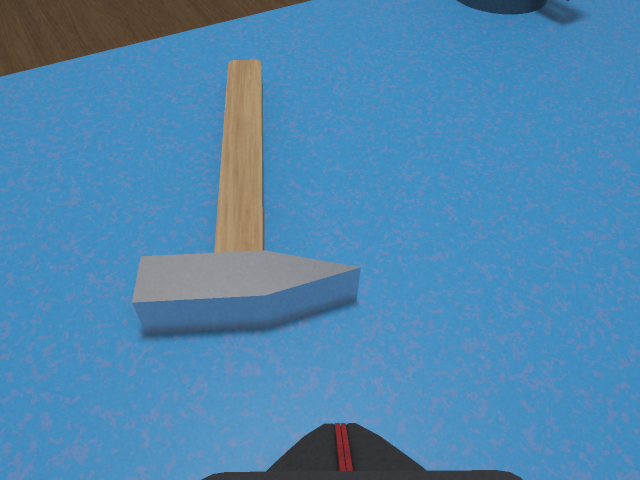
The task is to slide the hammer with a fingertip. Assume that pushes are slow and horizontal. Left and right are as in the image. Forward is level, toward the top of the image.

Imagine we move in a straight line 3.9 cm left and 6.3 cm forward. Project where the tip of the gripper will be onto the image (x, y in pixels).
[234, 278]

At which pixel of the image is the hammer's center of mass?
[233, 272]

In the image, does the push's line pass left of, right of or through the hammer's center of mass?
Through it

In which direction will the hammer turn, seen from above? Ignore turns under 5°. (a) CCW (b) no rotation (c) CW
b

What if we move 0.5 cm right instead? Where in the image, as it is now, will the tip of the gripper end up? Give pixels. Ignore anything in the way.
[356, 443]

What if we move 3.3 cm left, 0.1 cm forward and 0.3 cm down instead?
[234, 441]

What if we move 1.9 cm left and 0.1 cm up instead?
[276, 441]

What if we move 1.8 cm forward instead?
[338, 388]

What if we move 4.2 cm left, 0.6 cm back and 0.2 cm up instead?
[199, 459]
